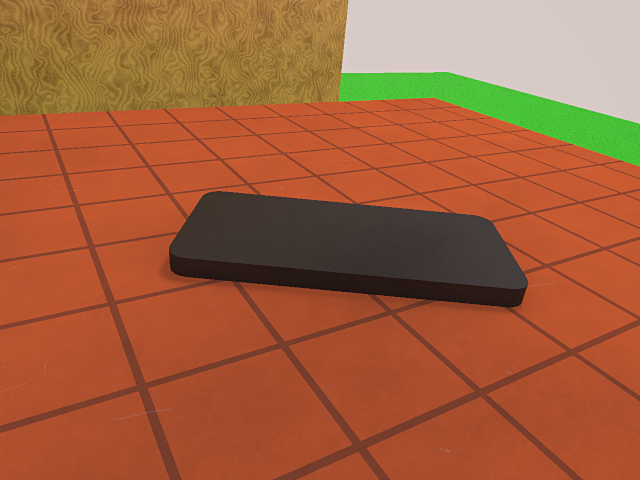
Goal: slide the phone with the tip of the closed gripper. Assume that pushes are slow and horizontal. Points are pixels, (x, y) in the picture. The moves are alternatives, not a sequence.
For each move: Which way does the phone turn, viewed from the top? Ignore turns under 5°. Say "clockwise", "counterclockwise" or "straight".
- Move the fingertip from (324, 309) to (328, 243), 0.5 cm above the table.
clockwise
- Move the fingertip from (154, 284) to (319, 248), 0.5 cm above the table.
clockwise
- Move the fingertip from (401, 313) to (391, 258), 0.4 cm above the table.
counterclockwise
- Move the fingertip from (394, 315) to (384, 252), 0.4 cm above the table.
counterclockwise
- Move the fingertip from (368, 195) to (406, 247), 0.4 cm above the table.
clockwise
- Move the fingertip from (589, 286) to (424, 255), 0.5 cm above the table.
straight
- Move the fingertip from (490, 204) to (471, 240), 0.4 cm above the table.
clockwise
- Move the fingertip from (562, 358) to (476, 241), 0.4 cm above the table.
counterclockwise
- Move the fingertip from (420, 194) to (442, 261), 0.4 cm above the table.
clockwise
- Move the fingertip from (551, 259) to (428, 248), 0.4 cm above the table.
straight
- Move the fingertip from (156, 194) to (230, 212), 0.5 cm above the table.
straight
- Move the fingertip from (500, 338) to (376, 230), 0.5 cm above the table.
counterclockwise
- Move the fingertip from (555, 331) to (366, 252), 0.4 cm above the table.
counterclockwise
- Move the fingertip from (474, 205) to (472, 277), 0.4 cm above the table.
clockwise
